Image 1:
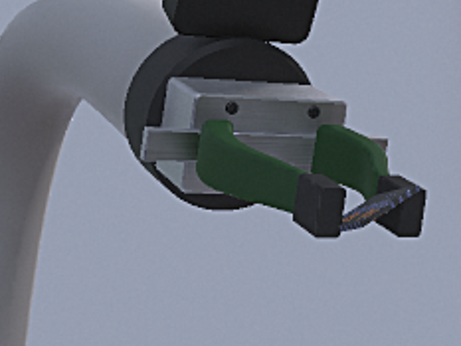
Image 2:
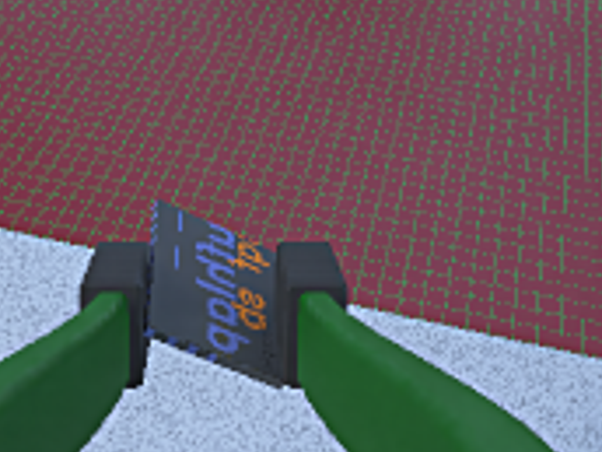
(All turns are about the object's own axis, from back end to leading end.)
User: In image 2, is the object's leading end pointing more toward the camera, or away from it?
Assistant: Away
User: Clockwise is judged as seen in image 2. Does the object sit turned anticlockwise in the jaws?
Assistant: No
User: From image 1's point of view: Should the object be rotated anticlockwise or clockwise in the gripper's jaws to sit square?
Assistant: Clockwise
